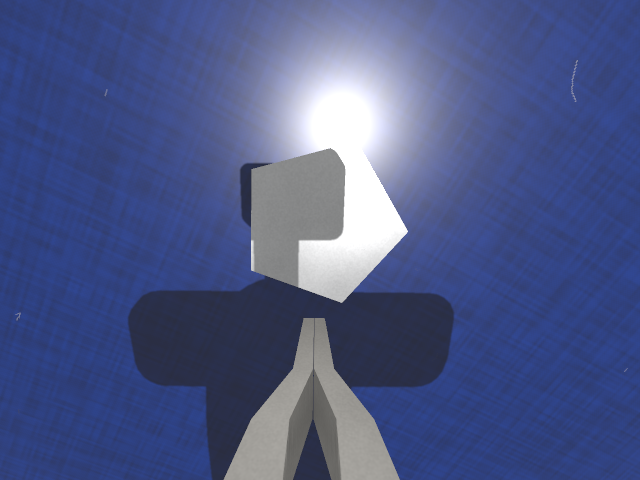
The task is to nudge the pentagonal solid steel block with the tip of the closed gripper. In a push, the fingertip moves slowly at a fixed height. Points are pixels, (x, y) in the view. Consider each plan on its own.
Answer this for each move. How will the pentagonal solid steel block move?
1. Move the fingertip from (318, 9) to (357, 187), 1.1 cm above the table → It slides, and turns clockwise by about 30° (seen from above).
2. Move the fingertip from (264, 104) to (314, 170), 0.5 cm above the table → It slides, and turns clockwise by about 15° (seen from above).
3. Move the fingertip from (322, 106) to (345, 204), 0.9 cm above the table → It slides, and turns clockwise by about 30° (seen from above).
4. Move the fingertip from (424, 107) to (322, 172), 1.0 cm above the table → It slides, and turns counterclockwise by about 25° (seen from above).
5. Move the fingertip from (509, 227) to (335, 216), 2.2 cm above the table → It slides along with almost no turn.
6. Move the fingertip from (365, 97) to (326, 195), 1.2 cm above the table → It slides along with almost no turn.
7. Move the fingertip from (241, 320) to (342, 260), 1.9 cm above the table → It slides, and turns counterclockwise by about 30° (seen from above).
